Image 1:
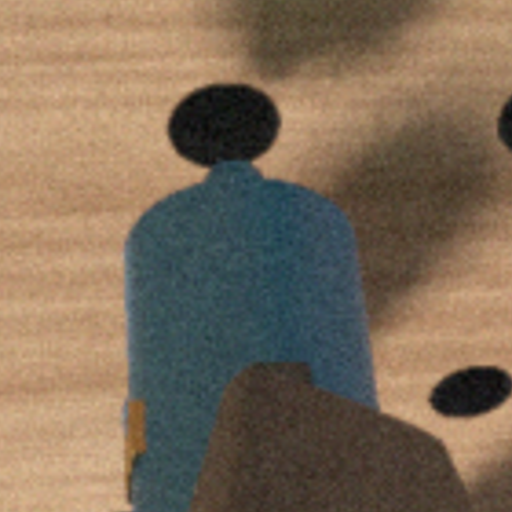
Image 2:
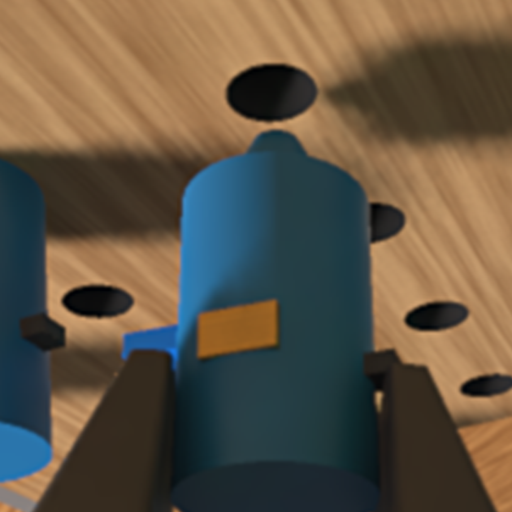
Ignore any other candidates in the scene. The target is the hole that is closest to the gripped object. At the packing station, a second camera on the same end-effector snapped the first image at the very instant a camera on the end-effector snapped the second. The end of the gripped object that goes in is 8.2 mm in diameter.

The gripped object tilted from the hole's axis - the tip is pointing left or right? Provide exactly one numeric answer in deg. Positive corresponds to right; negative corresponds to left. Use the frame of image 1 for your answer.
+4
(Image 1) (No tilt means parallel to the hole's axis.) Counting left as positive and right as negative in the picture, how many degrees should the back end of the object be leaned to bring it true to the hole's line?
-4°
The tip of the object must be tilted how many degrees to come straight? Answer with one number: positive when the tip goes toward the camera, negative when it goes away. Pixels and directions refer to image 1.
-3°
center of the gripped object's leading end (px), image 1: [234, 180]
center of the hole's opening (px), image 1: [224, 126]
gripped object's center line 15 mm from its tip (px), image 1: [249, 352]
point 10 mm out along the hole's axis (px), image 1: [241, 229]
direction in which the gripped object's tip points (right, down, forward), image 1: [-0.10, -0.91, 0.40]
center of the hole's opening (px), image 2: [271, 93]
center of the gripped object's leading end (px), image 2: [276, 144]
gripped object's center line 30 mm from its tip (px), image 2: [276, 449]
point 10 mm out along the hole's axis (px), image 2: [279, 188]
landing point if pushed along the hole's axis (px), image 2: [272, 93]
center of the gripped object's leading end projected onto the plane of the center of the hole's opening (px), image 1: [224, 126]
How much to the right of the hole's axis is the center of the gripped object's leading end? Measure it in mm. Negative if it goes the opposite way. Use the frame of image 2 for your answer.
+0.1
